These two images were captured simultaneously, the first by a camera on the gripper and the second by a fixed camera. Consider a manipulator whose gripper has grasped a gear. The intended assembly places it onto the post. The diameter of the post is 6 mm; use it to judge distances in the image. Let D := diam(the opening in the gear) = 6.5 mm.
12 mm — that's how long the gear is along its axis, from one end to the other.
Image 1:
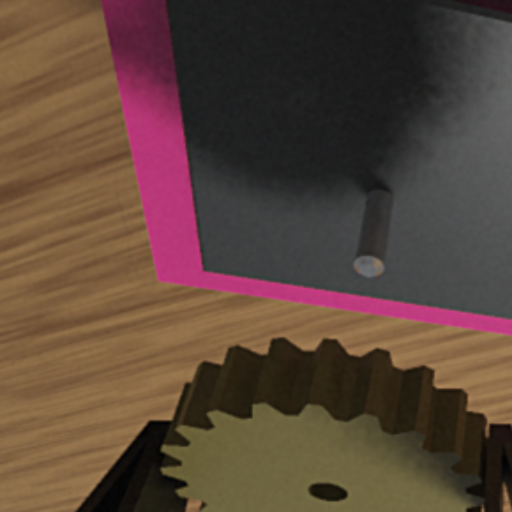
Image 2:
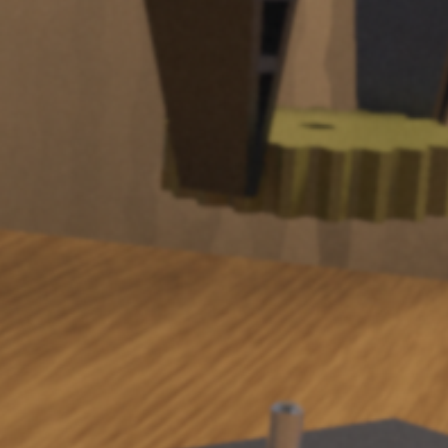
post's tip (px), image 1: x=368, y=270
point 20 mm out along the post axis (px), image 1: x=354, y=350
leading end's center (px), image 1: x=340, y=431
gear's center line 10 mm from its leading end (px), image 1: x=329, y=483
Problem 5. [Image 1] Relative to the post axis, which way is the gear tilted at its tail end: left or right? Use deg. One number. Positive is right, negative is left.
-2
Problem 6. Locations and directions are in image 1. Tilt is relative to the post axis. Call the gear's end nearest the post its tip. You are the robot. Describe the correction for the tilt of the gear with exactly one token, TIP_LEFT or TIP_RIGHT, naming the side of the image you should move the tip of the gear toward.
TIP_LEFT
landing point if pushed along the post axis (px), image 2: x=291, y=404
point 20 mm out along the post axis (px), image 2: x=298, y=291
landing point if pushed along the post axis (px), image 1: x=368, y=273
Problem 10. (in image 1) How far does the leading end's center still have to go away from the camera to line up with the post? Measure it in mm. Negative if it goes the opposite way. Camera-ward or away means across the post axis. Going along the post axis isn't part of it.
-0.9
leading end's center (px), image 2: x=311, y=194
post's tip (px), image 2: x=287, y=402
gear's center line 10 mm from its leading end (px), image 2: x=316, y=136
